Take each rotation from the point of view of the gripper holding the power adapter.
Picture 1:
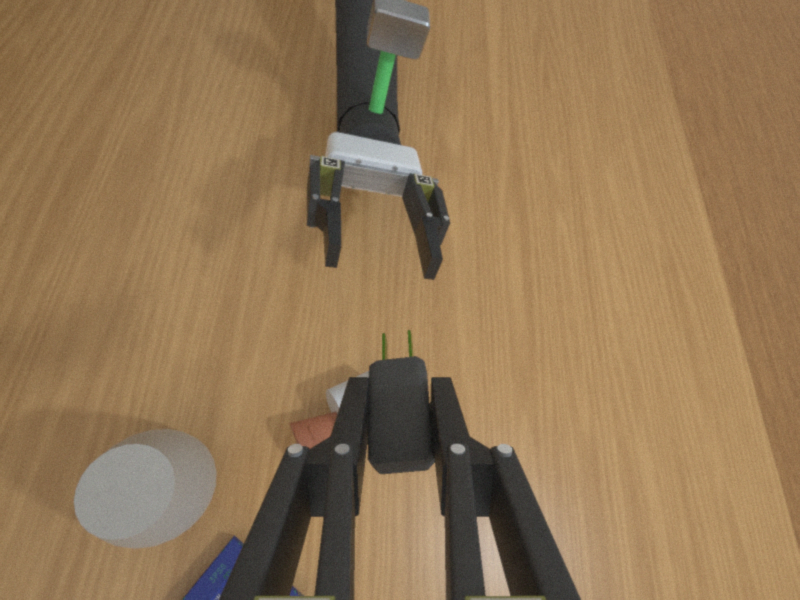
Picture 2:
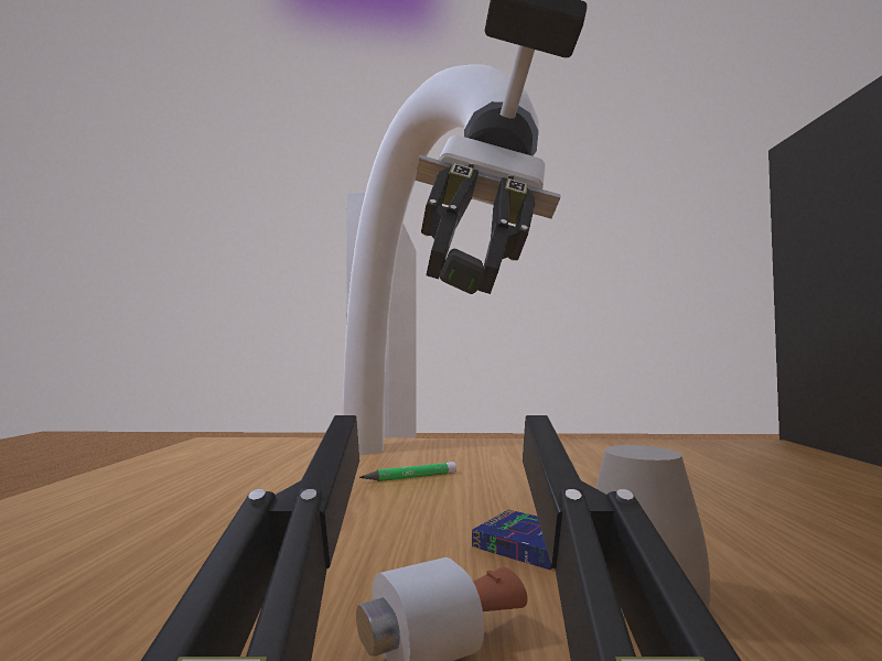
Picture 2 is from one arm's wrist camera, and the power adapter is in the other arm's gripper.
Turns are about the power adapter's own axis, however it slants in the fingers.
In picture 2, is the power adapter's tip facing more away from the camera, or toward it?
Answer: toward
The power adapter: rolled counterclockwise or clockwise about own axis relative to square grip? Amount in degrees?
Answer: counterclockwise, 9°
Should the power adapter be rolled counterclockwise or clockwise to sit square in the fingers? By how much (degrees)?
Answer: clockwise, 9°
